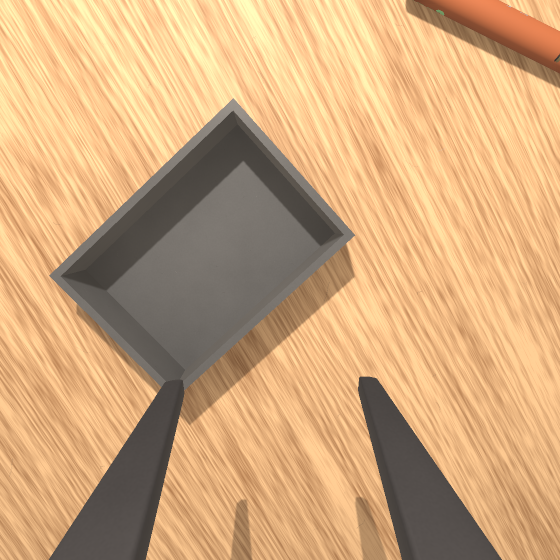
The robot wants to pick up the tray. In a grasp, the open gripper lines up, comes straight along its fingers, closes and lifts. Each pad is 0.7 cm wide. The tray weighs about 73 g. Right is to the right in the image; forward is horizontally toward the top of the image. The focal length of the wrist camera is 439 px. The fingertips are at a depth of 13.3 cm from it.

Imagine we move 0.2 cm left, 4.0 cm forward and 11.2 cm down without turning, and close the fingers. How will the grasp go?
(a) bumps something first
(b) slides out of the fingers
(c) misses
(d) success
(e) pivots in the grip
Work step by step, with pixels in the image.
Open fingertips: (217, 239) and (315, 238)
Their height above the table: 1.0 cm
Way in: a finger hits the tray at (324, 263).
Answer: a

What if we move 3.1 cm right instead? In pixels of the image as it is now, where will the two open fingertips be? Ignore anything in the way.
(284, 386) and (458, 383)

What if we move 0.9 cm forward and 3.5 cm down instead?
(200, 328) and (340, 326)
